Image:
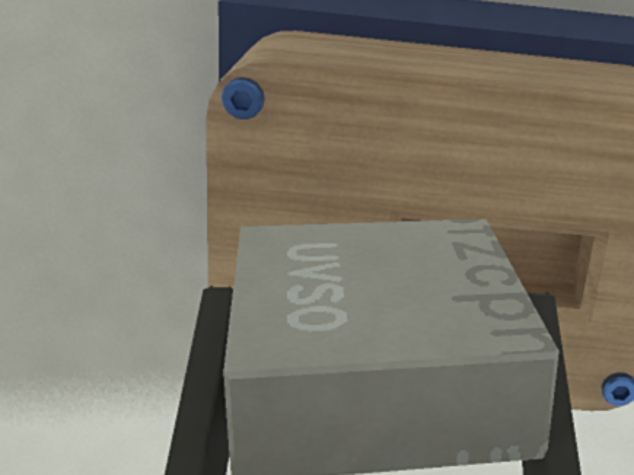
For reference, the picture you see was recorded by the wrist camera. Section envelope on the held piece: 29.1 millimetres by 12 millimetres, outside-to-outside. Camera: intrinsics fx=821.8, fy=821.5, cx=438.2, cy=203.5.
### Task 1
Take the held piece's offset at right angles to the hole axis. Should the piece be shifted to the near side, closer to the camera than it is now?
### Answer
No

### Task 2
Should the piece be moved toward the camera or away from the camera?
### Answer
away from the camera

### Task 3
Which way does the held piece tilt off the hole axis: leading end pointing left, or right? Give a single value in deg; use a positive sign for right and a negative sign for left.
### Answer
-10

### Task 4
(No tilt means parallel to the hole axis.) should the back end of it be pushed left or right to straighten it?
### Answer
left

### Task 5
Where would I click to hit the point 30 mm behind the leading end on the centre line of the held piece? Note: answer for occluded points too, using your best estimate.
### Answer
(396, 419)

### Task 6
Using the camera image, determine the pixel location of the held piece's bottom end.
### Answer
(365, 265)

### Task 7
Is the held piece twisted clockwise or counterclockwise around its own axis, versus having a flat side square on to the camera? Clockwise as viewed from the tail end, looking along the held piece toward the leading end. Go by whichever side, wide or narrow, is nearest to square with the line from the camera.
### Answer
clockwise

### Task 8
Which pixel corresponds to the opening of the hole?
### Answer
(493, 269)

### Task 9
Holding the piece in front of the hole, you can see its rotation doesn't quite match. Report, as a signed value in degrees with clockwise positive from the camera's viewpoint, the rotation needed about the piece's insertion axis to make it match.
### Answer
+3 degrees

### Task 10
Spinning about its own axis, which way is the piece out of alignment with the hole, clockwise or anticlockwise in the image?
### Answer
It's out anticlockwise.

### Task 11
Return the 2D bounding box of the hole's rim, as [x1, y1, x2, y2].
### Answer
[393, 222, 596, 314]

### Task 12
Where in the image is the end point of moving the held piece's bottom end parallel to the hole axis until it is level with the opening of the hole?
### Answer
(380, 186)

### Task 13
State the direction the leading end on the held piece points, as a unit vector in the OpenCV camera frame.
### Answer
[-0.17, -0.39, 0.91]

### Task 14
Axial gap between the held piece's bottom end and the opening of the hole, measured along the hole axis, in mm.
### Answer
25.7 mm

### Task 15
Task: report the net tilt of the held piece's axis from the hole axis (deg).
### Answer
10°
